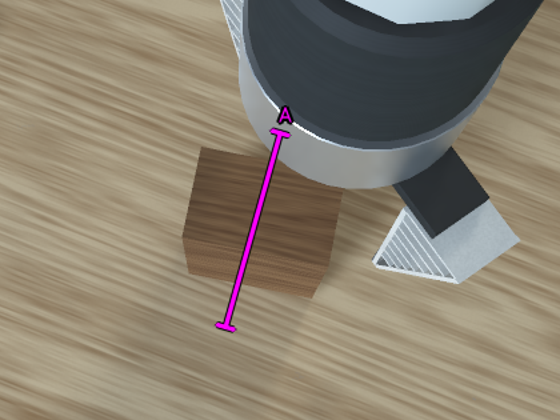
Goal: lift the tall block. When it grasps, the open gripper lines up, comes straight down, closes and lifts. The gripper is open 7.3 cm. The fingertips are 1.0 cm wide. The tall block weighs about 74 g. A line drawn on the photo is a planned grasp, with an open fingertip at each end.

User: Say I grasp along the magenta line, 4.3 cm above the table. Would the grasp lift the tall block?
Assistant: Yes.
